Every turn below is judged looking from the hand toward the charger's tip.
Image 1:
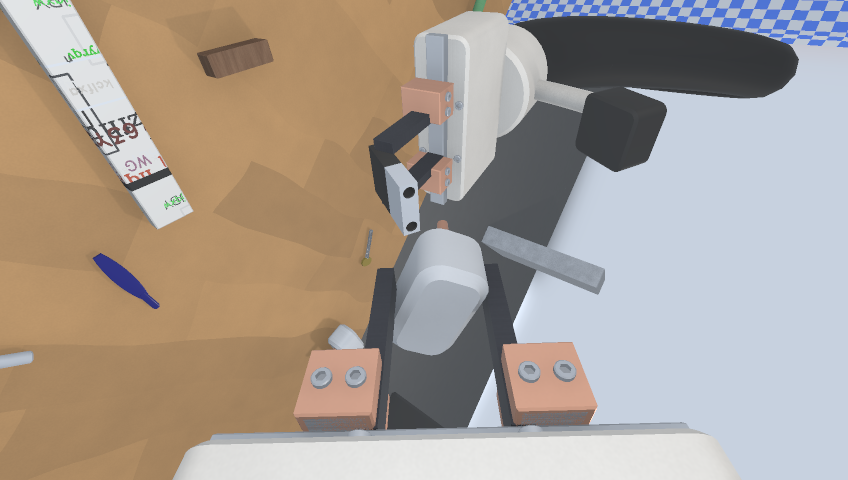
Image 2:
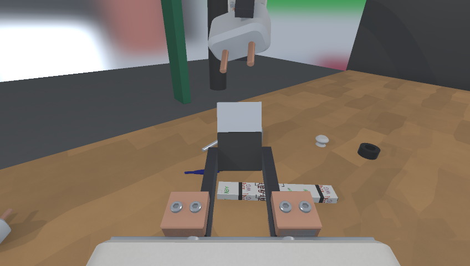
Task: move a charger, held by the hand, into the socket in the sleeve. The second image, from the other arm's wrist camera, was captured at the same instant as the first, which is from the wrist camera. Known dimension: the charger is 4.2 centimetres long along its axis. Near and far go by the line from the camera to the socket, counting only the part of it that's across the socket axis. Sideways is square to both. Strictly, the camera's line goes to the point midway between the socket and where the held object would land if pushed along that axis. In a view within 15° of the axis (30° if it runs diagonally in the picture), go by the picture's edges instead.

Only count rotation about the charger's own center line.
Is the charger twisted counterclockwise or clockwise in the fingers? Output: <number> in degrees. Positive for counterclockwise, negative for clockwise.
-24

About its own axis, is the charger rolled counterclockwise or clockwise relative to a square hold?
clockwise
